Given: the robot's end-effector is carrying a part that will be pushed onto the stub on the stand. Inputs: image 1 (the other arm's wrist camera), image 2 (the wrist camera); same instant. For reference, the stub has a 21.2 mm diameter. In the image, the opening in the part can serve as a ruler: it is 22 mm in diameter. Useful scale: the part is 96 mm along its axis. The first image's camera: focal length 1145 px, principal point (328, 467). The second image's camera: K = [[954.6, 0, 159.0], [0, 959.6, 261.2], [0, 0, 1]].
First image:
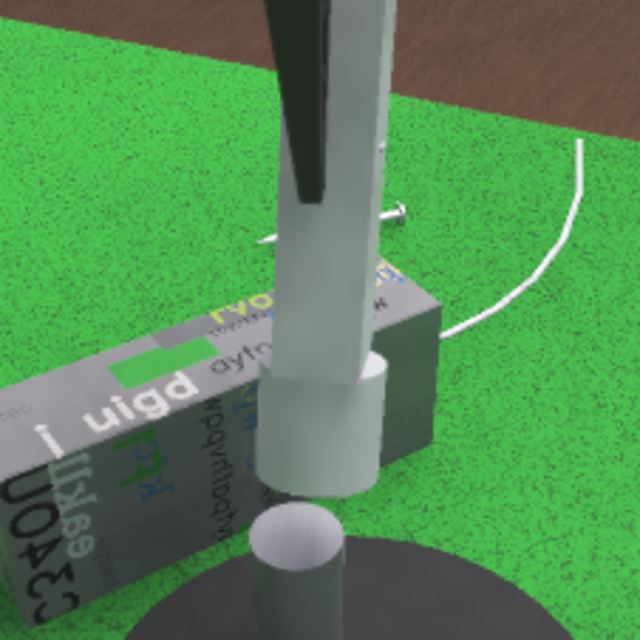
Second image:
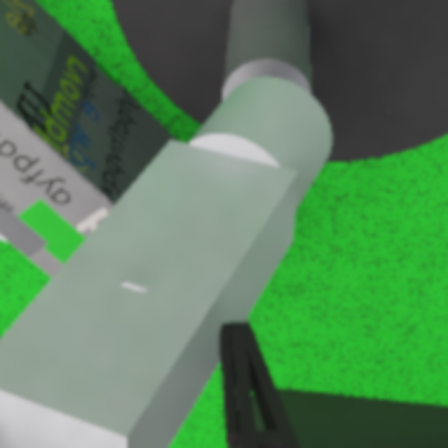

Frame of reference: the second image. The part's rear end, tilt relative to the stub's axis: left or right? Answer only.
Left
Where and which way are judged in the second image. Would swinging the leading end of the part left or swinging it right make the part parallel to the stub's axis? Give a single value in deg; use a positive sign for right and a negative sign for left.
-20.0
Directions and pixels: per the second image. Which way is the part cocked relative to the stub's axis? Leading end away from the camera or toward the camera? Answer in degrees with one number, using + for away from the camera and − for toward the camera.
1.3
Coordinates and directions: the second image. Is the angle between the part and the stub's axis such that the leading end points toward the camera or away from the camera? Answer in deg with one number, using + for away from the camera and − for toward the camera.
1.3
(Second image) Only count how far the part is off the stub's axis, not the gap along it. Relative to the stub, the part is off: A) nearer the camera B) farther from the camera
A
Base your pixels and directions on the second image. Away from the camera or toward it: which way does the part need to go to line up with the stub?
away
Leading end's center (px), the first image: (316, 473)
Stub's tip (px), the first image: (296, 535)
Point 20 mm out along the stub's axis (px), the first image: (294, 469)
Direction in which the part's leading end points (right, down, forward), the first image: [-0.06, 0.92, 0.38]
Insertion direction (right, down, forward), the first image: [0.00, 0.74, 0.67]
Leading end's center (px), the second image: (275, 130)
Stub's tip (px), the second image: (266, 99)
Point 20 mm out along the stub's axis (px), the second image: (264, 145)
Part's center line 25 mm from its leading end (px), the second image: (231, 191)
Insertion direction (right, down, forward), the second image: [0.10, -0.65, 0.75]
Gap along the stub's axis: 21.5 mm
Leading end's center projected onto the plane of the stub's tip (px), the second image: (276, 80)
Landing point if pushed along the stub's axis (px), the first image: (317, 544)
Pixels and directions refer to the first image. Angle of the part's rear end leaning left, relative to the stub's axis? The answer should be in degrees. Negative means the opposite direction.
-4.0
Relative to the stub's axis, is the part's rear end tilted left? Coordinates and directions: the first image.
No
